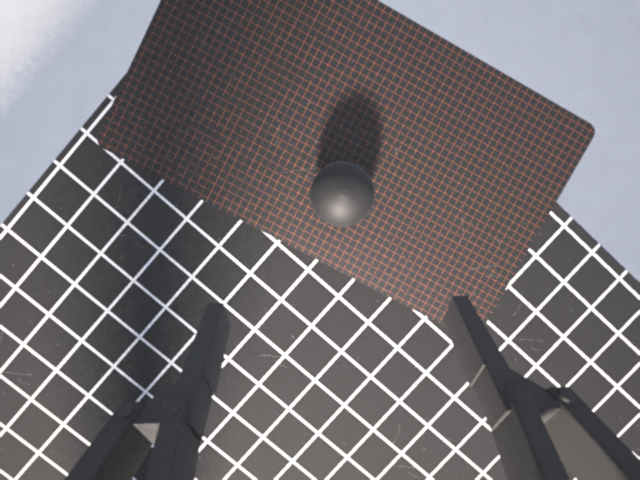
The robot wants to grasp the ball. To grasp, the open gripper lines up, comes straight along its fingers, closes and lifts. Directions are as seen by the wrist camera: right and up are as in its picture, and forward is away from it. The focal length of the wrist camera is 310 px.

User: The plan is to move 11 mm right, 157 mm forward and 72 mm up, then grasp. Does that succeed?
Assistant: Yes

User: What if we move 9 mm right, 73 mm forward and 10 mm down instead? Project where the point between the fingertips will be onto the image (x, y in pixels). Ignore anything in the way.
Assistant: [344, 302]

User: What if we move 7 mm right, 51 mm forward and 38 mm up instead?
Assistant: [344, 230]

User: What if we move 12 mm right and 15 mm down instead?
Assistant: [364, 344]

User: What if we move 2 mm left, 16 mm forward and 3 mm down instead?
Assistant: [332, 310]

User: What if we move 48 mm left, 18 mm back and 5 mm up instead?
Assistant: [218, 310]

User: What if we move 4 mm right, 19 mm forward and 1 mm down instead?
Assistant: [344, 304]

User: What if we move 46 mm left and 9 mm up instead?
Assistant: [236, 292]

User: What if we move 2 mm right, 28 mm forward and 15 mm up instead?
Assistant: [339, 271]
